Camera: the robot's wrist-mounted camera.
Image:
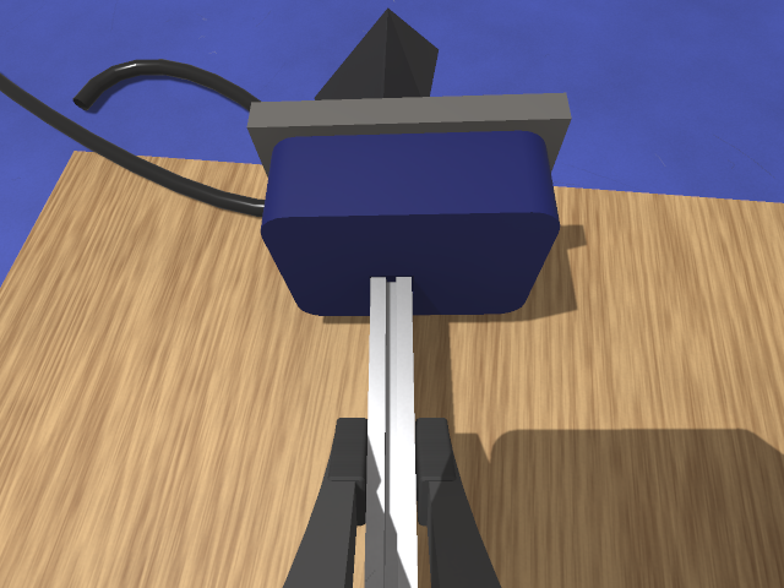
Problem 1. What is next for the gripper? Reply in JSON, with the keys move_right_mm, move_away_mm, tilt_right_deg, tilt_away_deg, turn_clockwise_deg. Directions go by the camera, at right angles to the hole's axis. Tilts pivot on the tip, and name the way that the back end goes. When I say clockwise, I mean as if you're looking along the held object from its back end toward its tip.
{"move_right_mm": 0.1, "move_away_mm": 0.1, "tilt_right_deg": 0, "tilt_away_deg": 0, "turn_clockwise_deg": 0}

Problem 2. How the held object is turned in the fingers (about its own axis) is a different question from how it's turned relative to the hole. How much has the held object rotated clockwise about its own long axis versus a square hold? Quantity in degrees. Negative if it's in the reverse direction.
-2

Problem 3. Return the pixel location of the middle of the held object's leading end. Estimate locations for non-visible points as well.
(392, 286)

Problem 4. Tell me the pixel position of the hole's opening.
(392, 285)

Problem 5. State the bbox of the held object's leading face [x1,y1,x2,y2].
[370, 276, 411, 295]

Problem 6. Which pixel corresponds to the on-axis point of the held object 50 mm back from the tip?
(392, 499)

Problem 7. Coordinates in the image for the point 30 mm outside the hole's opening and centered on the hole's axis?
(391, 403)

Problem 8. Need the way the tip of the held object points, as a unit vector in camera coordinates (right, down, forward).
[0.00, -0.90, 0.44]

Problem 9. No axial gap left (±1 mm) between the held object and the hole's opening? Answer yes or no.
yes

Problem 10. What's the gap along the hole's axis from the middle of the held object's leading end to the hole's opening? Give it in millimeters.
0 mm

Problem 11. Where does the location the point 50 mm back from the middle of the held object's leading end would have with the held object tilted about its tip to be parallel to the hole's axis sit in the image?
(390, 499)

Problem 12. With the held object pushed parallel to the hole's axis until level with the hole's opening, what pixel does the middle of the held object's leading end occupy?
(392, 285)
